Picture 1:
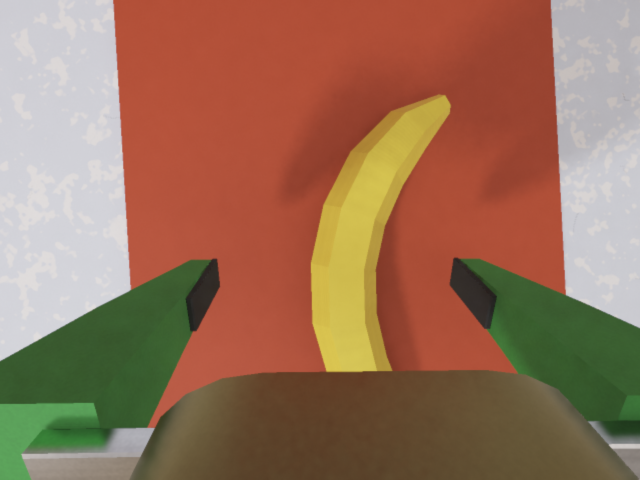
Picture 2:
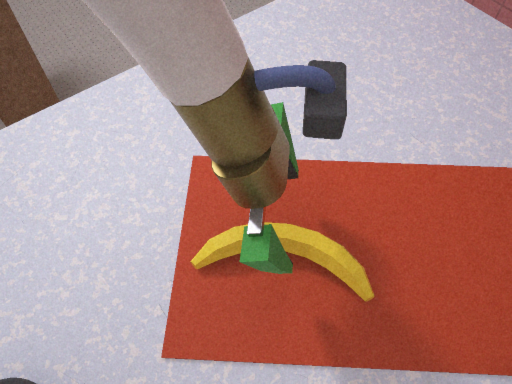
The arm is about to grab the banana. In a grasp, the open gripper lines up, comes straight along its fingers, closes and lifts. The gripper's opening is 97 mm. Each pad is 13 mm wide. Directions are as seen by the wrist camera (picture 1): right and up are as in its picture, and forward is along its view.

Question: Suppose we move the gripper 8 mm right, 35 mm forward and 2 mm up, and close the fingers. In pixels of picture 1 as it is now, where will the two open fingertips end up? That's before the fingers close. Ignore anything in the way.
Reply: [255, 263] and [441, 262]

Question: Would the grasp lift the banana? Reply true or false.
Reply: true
